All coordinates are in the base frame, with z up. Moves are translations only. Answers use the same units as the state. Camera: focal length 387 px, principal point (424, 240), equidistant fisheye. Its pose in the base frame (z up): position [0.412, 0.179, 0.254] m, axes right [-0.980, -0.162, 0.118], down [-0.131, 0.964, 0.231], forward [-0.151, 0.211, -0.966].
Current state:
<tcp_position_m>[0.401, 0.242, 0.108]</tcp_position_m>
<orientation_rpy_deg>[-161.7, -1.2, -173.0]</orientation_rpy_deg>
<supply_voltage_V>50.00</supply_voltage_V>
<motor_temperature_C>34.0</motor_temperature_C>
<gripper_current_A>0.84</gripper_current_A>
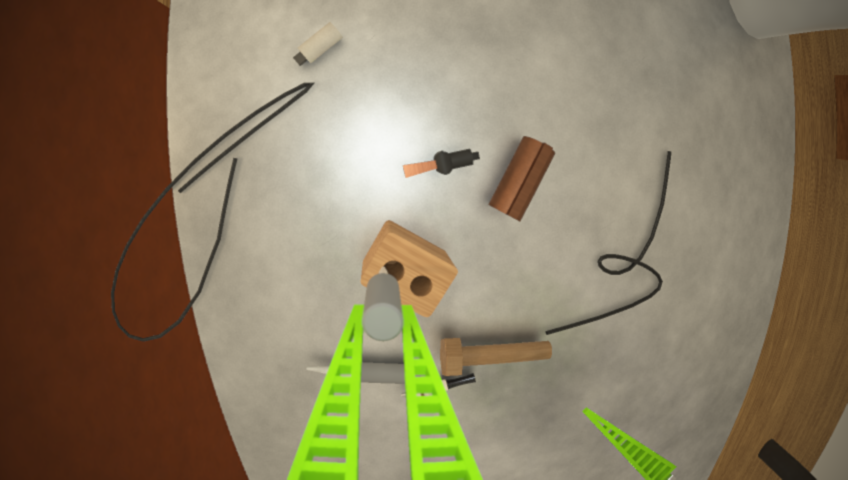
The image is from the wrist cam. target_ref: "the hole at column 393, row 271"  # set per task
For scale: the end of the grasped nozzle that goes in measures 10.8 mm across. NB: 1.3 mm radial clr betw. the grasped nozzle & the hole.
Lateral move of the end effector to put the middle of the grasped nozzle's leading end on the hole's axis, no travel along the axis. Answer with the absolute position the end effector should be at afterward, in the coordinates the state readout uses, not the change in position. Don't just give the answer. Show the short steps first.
Now at [0.401, 0.242, 0.108]
Move by [-0.006, 0.003, 0.000]
x: 0.401 - 0.006 = 0.395
y: 0.242 + 0.003 = 0.245
z: 0.108 + 0.000 = 0.108
So: [0.395, 0.245, 0.108]
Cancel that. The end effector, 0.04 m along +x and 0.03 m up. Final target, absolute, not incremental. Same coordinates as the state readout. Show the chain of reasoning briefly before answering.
Now at [0.401, 0.242, 0.108]
Move by [0.040, 0.000, 0.030]
x: 0.401 + 0.040 = 0.441
y: 0.242 + 0.000 = 0.242
z: 0.108 + 0.030 = 0.138
So: [0.441, 0.242, 0.138]
